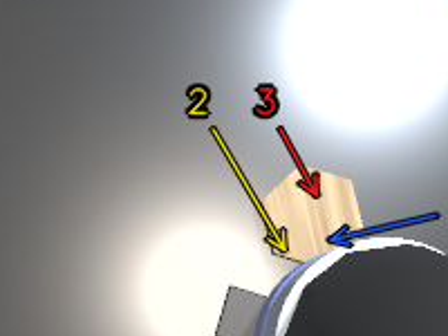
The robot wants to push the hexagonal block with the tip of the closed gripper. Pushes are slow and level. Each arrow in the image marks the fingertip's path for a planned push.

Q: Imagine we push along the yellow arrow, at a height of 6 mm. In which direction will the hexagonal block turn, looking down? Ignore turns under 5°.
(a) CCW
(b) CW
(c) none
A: a
